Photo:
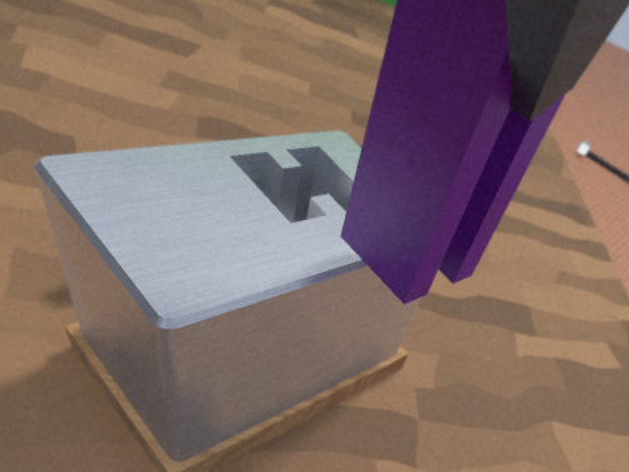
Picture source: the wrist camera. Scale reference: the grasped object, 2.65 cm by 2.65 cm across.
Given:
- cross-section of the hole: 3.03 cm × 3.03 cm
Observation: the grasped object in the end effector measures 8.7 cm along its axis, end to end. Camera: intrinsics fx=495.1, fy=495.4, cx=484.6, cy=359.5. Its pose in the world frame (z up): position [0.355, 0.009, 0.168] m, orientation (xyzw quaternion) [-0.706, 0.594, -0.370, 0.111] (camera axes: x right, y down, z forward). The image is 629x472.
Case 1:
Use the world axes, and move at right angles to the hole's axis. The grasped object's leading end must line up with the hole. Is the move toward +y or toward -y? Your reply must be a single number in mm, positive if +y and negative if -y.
+33.7
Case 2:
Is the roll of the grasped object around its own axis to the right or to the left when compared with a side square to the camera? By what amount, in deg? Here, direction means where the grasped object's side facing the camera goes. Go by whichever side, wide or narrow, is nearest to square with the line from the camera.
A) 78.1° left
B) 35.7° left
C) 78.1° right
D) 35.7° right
B
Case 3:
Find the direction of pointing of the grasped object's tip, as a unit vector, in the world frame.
[0.00, 0.00, -1.00]
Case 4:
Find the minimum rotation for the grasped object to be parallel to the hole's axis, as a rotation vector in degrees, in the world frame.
[0, 0, 0]
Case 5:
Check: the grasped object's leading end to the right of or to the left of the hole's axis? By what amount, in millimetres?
32.6 mm right
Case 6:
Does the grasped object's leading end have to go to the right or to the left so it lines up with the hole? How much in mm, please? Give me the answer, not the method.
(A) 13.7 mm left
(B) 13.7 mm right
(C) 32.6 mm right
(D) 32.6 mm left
D
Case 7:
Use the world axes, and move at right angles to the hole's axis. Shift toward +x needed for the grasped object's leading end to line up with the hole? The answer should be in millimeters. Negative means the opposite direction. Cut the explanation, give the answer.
+26.4
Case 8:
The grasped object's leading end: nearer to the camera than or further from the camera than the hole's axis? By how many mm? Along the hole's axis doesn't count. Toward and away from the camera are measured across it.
27.8 mm nearer
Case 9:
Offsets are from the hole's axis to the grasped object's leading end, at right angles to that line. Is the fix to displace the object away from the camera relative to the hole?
Yes
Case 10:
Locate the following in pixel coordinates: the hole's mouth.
[306, 181]
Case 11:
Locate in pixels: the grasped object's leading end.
[408, 257]
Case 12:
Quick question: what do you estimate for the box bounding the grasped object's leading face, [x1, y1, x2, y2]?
[347, 218, 465, 303]
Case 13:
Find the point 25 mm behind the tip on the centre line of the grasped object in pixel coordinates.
[437, 180]
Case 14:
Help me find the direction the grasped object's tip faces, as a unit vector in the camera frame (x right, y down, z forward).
[-0.39, 0.60, 0.70]
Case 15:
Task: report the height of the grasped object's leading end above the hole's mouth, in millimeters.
6.1
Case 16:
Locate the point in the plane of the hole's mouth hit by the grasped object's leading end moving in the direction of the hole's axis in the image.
[402, 272]
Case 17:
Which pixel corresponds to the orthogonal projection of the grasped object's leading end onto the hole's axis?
[308, 163]
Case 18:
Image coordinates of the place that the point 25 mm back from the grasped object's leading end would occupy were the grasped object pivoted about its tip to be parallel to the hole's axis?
[437, 180]
